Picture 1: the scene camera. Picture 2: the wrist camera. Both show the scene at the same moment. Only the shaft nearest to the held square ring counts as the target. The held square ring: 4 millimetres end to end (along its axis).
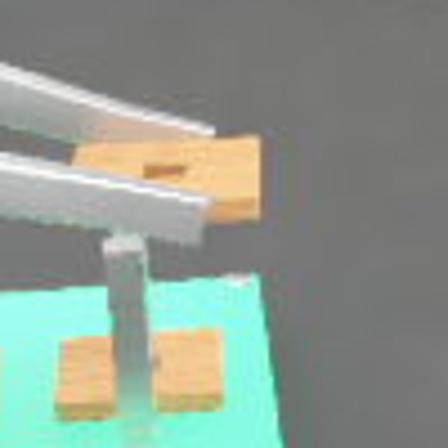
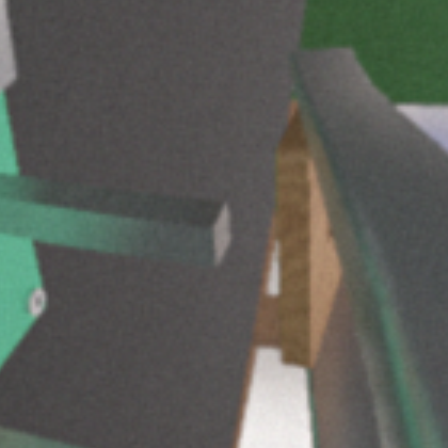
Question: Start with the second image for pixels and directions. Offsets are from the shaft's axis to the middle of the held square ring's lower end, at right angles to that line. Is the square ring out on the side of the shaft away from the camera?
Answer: Yes
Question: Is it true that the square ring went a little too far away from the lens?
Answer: Yes
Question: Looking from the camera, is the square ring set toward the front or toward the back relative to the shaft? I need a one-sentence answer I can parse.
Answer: It is set toward the back.
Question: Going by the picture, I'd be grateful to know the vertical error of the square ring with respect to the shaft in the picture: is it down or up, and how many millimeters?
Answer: Up, 5.5 mm
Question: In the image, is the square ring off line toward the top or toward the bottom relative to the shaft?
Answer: Toward the top
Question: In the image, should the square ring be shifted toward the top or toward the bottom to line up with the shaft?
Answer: Toward the bottom
